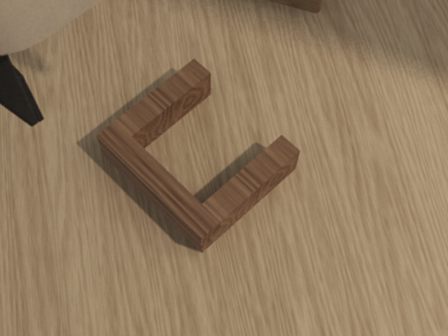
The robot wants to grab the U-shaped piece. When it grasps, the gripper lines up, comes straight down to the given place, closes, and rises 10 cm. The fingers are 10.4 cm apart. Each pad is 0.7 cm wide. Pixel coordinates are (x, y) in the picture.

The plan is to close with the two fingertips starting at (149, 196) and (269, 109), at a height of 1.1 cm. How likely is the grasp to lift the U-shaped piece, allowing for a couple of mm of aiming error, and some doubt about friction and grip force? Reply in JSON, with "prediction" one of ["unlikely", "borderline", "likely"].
{"prediction": "borderline"}
